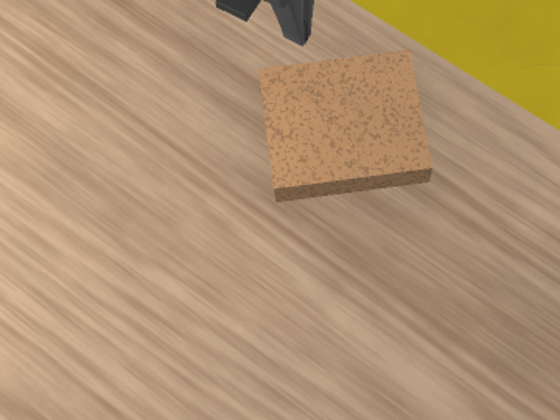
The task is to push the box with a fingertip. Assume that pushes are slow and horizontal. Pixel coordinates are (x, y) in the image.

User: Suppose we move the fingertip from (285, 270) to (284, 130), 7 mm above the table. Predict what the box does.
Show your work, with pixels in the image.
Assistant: In the image, it goes mostly up.
The center of mass is at (343, 125).
The push's line passes left of the center of mass.
Pushing up, left of the center of mass, turns it clockwise.
Answer: It slides, and turns clockwise by about 35° (seen from above).
